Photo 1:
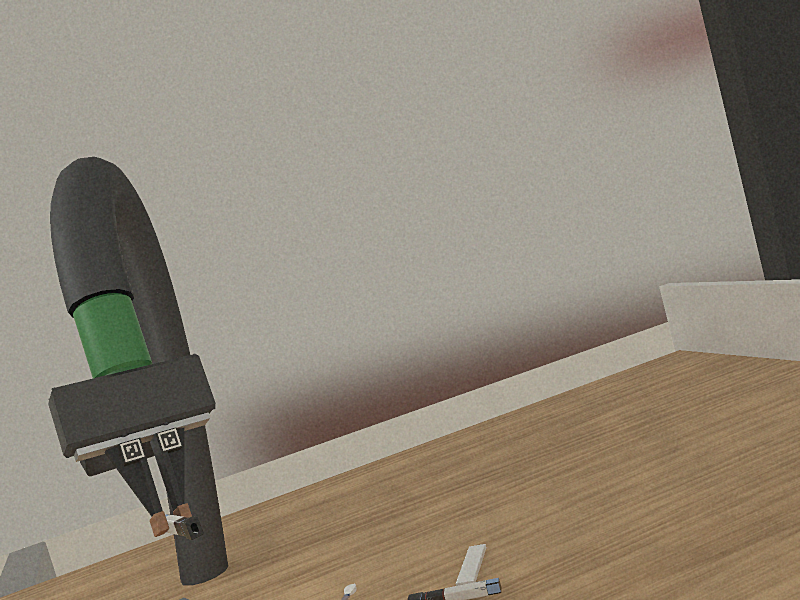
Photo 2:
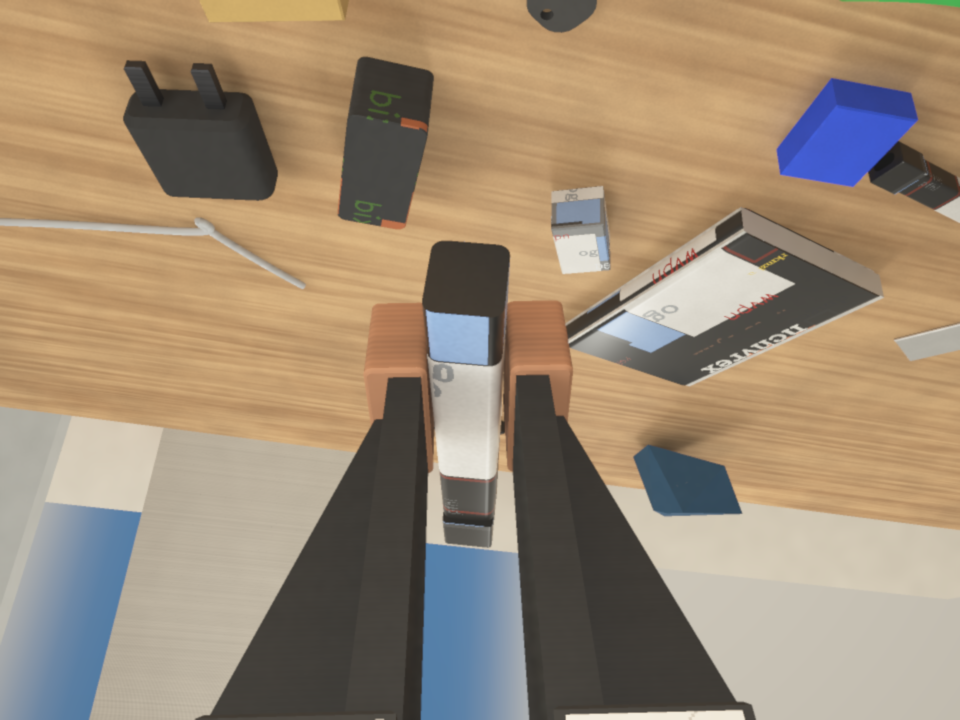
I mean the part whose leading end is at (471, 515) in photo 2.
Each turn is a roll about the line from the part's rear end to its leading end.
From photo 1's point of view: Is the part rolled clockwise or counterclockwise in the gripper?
Counterclockwise
